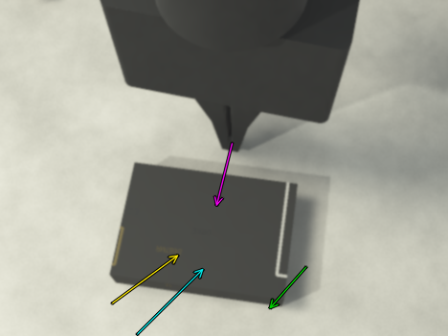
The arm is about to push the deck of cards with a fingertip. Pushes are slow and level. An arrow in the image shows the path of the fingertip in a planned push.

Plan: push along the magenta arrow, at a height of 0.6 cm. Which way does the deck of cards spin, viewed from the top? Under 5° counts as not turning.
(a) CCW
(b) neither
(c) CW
b

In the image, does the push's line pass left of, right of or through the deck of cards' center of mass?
Through it

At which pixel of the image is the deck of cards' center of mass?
(206, 233)

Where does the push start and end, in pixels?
From (232, 143) to (216, 204)
